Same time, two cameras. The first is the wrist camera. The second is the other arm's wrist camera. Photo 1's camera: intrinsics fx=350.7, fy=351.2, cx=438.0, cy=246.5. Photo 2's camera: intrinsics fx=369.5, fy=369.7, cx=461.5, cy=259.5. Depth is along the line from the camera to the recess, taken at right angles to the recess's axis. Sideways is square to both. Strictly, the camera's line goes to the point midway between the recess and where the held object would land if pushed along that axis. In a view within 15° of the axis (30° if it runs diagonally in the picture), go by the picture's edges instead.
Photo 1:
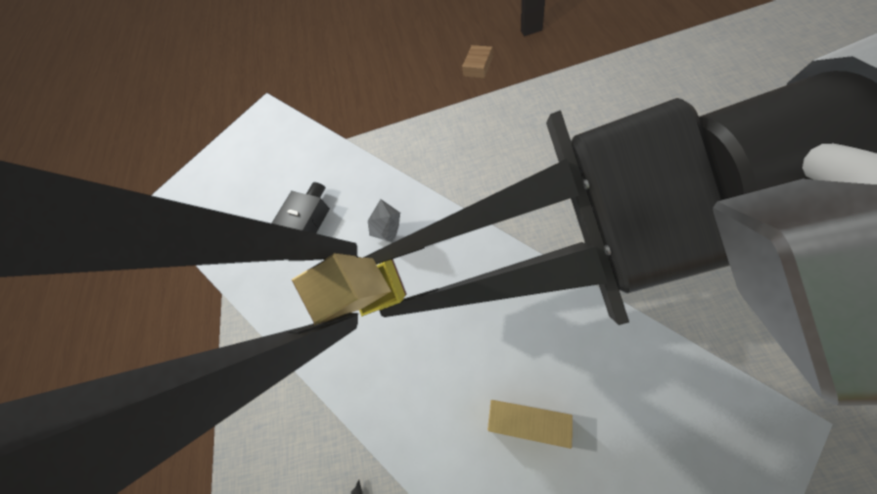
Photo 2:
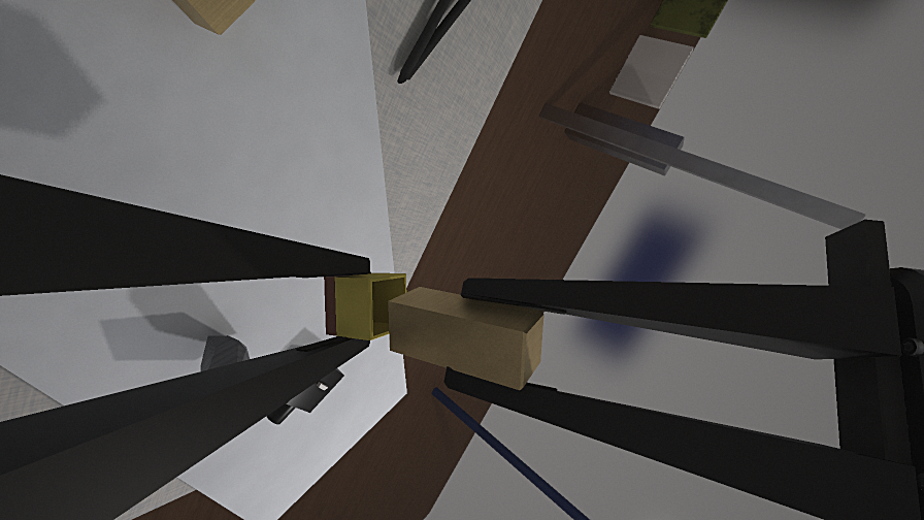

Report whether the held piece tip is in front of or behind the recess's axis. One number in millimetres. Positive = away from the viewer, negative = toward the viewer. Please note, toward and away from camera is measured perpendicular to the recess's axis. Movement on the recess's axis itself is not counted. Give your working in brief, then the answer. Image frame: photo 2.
Photo 2: tip at (403, 316), recess at (390, 304)
Photo 1: tip at (366, 284), recess at (372, 289)
Let g be the gap along the axis, d the offset away from photo 2's camera, and s the offset downward in photo 2
s ≈ 4.3 mm
In photo 2 it looks 5.8 mm out along the axis: 0.79 g + 0.62 d - 0.01 s = 5.8
In photo 1 it looks 1.3 mm out along the axis: 0.3 g + 0.87 d - 0.4 s = 1.3
Solving: g = 6.4 mm, d = 1.3 mm
=> 1.3
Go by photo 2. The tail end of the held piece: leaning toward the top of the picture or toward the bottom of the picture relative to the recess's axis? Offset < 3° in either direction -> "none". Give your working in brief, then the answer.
Tip at (403, 316)
50 mm back along its center line: (523, 346)
If it were straight, that would be at (525, 328)
The difference has a component of 18.3 px toward the bottom of the picture
At about 3.04 px/mm, that's 18.3 / 3.04 = 6.0 mm
Its tail end leans asin(6.0 / 50) = 7° that way, so its tip points toward the top of the picture
=> Down
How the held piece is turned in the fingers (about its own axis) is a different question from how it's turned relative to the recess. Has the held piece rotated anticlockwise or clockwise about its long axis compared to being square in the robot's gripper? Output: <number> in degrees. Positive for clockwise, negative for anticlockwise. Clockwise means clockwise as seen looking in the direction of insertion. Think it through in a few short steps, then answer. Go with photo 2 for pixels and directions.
Across its tip, its midline runs from (403, 295) to (404, 338)
Square in the fingers, that would run from (410, 294) to (396, 339)
So it's rolled about 30° anticlockwise
=> -30
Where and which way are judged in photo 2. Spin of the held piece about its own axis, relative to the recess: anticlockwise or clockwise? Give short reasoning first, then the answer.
Across its tip, its midline runs from (403, 295) to (404, 338)
Matched to the recess, that would run from (405, 294) to (401, 339)
So it's rolled about 9° anticlockwise
=> Anticlockwise
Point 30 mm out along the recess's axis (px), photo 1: (356, 300)
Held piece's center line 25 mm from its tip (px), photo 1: (349, 286)
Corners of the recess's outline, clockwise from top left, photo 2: (372, 281), (404, 277), (405, 325), (373, 336)
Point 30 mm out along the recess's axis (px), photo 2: (455, 310)
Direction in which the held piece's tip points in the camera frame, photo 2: [-0.88, -0.13, 0.46]
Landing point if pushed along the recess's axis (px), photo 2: (390, 315)
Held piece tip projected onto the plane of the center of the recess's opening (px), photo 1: (369, 282)
